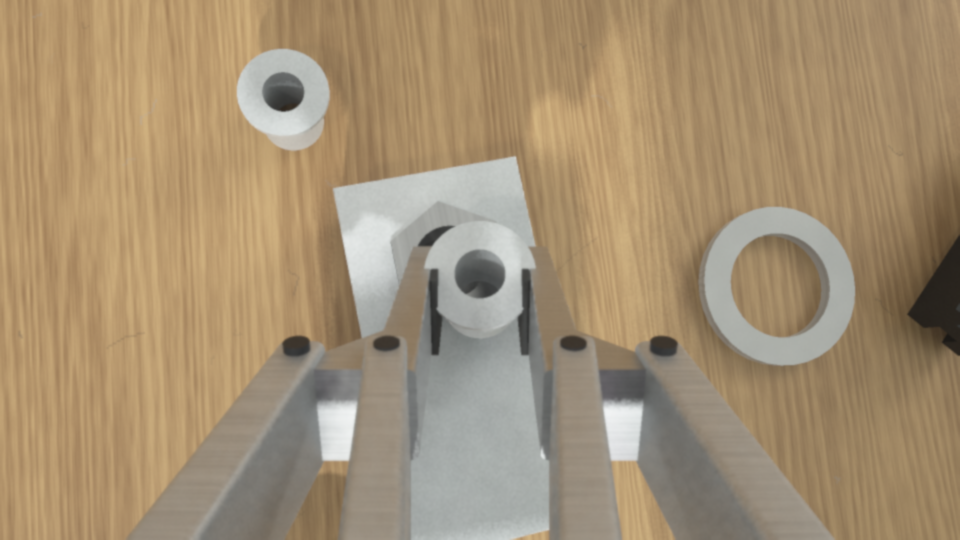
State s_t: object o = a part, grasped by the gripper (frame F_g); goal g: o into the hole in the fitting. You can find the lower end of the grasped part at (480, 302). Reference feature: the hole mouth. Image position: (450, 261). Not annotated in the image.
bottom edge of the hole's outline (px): (450, 297)
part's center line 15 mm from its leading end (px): (479, 285)
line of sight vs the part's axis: 15 degrees
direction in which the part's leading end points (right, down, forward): [0.00, 0.29, 0.96]
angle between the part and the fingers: 40 degrees
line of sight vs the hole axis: 10 degrees
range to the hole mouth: 19.2 cm
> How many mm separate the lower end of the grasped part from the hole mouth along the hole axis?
Hard to tell from nearly end-on: about 0 to 12 mm. A look from the side would settle it.
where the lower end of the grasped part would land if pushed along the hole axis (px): (478, 303)
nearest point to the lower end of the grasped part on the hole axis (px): (451, 259)
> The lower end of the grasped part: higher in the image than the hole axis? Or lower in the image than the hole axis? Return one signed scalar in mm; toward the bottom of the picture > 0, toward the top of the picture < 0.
10.5
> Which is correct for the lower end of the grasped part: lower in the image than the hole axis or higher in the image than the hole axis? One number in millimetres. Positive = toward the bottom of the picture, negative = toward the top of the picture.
10.5
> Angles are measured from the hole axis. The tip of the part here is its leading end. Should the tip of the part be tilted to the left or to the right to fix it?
The tip should be tilted to the left.
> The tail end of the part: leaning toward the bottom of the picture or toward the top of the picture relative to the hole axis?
up
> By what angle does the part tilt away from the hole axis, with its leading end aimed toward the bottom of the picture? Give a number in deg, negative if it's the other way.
9
